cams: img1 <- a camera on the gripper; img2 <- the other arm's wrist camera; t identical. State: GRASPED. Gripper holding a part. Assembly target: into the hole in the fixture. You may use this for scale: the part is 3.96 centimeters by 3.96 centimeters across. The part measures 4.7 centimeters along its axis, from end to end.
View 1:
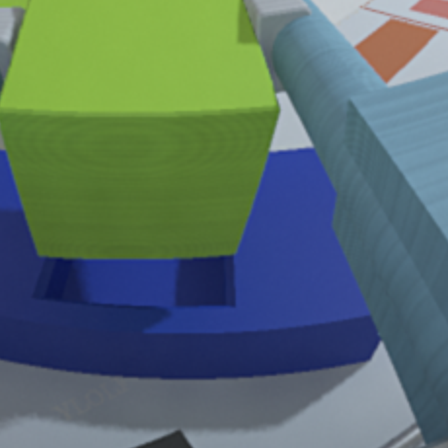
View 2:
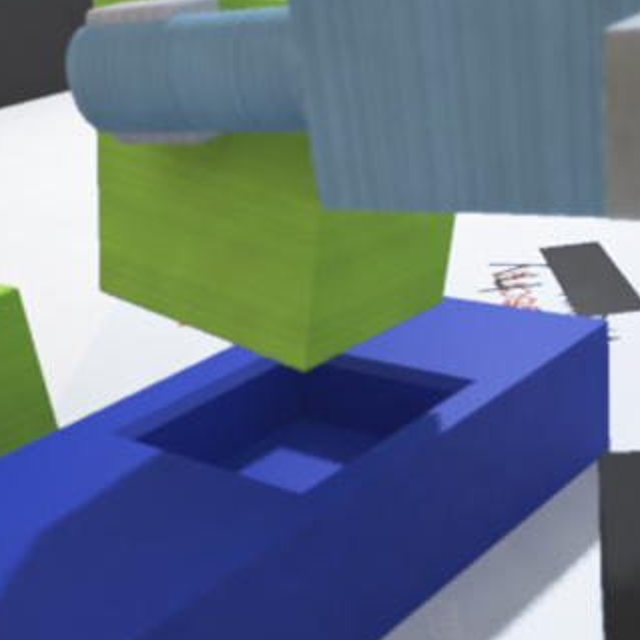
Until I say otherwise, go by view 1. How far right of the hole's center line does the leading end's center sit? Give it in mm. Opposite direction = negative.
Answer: 0
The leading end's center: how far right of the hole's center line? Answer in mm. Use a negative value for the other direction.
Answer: 0
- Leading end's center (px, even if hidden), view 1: [136, 185]
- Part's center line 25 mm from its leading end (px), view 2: [288, 142]
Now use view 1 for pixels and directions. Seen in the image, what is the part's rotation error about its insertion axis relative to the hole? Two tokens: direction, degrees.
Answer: anticlockwise 7
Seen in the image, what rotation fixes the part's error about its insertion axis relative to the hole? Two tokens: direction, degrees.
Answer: clockwise 7
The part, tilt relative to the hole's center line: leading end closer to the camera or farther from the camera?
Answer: Farther
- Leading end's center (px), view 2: [277, 299]
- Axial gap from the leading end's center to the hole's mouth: 19 mm
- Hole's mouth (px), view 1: [141, 236]
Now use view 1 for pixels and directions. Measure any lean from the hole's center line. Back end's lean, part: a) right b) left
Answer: a
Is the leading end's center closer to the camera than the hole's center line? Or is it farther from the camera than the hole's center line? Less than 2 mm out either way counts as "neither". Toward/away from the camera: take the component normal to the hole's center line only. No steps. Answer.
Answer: neither
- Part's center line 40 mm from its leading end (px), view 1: [137, 59]
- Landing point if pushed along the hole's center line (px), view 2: [295, 405]
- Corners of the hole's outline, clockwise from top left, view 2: [126, 431], [290, 347], [461, 382], [300, 484]
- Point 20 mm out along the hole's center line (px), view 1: [134, 183]
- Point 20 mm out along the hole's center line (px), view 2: [275, 294]
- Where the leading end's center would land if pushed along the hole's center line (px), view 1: [143, 236]
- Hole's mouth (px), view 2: [294, 406]
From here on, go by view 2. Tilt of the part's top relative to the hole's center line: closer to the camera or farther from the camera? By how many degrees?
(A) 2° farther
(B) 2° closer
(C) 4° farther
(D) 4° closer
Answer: D
